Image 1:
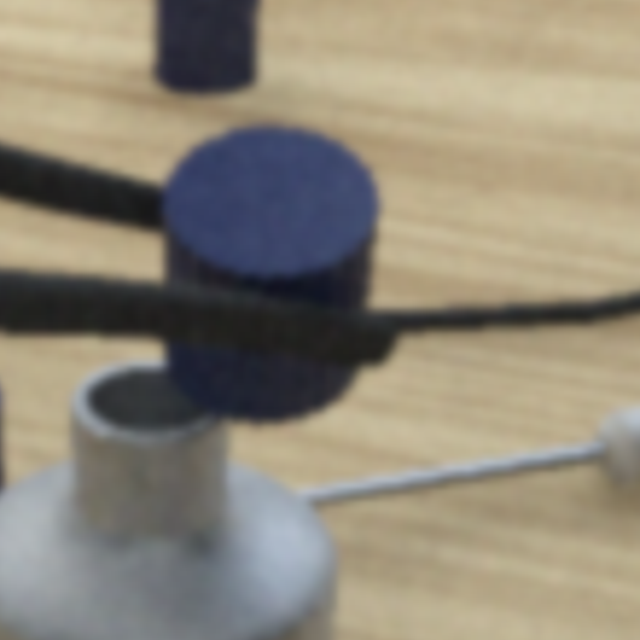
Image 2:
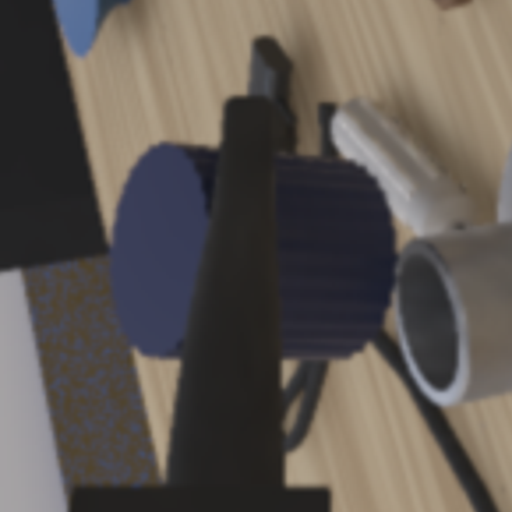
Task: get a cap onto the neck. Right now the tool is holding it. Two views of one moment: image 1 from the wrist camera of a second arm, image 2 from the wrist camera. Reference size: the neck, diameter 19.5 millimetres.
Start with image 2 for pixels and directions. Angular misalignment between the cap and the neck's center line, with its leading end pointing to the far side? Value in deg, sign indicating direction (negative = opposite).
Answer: 15

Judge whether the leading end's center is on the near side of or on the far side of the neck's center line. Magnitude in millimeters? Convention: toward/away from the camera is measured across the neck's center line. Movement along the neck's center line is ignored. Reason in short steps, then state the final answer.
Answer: Image 2: leading end at (339, 258), neck at (427, 321)
Image 1: leading end at (262, 350), neck at (150, 398)
Let g be the gap along the axis, d the offset away from image 2's camera, and s the offset downward in image 2
s ≈ -9.2 mm
In image 2 it looks 8.9 mm out along the axis: 0.92 g + 0.4 d + 0.01 s = 8.9
In image 1 it looks 13.6 mm across the axis (right is positive): 0.61 d - 0.79 s = 13.6
Solving: g = 5.3 mm, d = 10.4 mm
Answer: far side, 10.4 mm

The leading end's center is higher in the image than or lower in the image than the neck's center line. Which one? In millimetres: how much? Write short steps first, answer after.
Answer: Leading end at (339, 258), neck at (427, 321)
Gap along the axis ≈ 5.3 mm
Pushed straight on, it lands at (379, 251)
Its miss has a component of 78.6 px toward the top of the picture
Scale that way ≈ 8.55 px/mm
Offset = 78.6 / 8.55 = 9.2 mm
Answer: higher, 9.2 mm

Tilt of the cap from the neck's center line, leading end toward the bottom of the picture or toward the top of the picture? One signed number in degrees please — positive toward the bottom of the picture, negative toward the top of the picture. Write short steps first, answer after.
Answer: Leading end at (339, 258)
20 mm back along its center line: (196, 250)
If it were straight, that would be at (182, 286)
The difference has a component of 31.2 px toward the top of the picture
At about 8.71 px/mm, that's 31.2 / 8.71 = 3.6 mm
Its rear end leans asin(3.6 / 20) = 10° that way, so its leading end points toward the bottom of the picture
Answer: 10
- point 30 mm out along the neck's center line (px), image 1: (151, 172)
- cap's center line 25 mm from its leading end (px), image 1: (271, 198)
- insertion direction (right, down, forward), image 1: [0.03, 0.81, 0.58]
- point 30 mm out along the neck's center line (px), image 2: (179, 371)
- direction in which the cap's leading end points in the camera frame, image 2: [0.85, 0.14, 0.51]
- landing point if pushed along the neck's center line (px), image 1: (261, 388)

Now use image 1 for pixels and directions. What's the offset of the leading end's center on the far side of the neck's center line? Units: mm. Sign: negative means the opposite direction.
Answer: 3.0

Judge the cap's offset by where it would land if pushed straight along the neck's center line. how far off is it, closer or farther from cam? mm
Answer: farther, 3.0 mm

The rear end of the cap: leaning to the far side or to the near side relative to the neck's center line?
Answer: near side

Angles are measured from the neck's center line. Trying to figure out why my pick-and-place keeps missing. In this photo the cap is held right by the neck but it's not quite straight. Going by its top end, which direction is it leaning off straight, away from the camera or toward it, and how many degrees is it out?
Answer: Toward the camera, 18°
